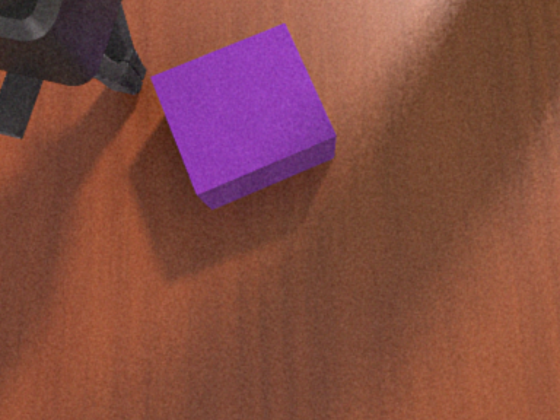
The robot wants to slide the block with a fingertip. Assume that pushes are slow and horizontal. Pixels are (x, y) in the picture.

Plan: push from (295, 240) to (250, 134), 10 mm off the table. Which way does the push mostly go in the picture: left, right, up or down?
up

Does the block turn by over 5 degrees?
No.
